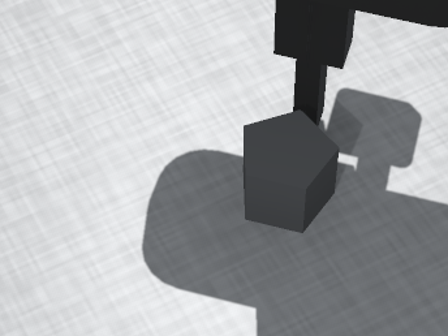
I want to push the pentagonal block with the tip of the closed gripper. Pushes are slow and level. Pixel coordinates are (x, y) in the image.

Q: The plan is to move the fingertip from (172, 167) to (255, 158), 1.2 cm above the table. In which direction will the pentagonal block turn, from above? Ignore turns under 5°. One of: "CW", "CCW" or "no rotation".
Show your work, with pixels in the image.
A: In the image, it goes mostly right.
The center of mass is at (285, 172). Projected to the push's height, it's at (285, 180).
The push's line passes above the center of mass.
Pushing right, above the center of mass, turns it clockwise.
Answer: CW
